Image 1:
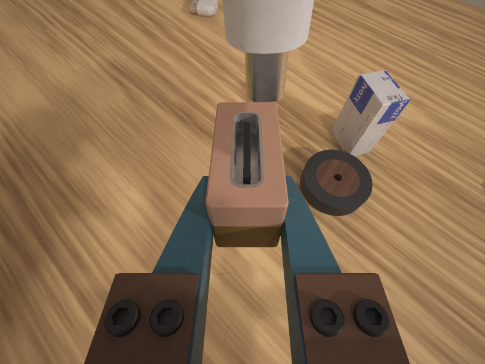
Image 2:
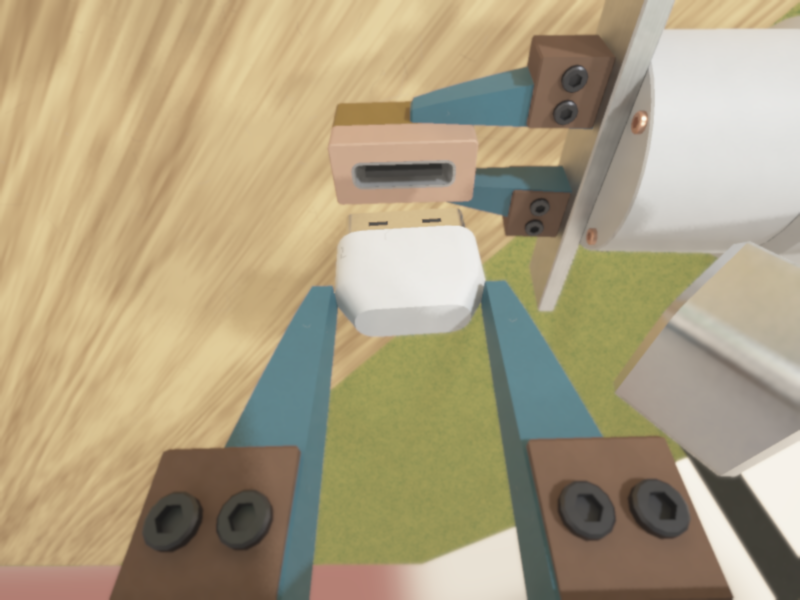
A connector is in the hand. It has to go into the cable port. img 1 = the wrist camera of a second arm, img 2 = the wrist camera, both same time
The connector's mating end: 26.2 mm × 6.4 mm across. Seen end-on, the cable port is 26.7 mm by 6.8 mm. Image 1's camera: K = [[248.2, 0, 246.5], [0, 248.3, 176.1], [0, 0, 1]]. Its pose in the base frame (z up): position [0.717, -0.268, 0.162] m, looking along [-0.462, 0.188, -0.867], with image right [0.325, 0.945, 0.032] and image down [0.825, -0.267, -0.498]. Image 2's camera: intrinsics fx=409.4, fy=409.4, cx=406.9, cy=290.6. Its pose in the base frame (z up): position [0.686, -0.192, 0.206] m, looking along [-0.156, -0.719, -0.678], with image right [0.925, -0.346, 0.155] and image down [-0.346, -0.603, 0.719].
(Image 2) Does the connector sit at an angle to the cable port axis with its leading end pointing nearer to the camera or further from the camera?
Nearer
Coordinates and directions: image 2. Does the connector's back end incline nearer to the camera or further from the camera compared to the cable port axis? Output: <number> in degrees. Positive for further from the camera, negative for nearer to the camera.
2
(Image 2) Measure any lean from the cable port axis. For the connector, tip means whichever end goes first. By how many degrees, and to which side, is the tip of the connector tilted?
3° to the left
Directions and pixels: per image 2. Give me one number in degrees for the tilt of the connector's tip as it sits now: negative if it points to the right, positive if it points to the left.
+3°
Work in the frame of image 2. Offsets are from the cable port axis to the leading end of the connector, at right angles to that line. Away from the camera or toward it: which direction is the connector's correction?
Away from the camera.
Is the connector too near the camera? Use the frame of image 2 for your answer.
Yes
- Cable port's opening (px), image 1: (247, 144)
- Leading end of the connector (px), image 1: (262, 60)
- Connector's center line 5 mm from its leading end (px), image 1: (263, 33)
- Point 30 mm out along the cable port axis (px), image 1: (247, 23)
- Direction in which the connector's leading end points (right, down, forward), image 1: [0.03, 0.58, 0.82]
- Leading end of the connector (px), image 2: (404, 221)
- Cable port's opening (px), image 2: (403, 175)
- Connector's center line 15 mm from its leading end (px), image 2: (408, 269)
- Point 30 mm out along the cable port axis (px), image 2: (405, 250)
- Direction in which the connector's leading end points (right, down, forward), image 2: [-0.06, -0.77, 0.64]
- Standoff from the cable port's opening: 23.4 mm
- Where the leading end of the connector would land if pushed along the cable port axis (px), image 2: (403, 164)
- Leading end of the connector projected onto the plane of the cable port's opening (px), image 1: (258, 144)
